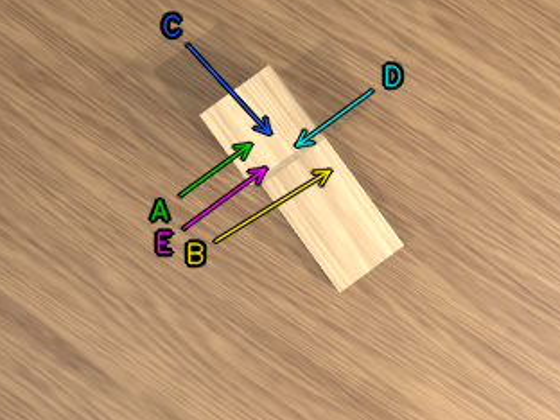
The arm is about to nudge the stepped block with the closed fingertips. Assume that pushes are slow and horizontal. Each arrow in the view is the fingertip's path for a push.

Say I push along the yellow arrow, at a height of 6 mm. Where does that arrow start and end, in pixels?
From (215, 241) to (329, 171)

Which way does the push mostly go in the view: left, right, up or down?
right

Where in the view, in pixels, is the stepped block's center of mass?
(285, 152)

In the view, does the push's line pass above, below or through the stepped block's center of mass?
Below it

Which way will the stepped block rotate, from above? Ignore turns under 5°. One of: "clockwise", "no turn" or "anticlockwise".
anticlockwise
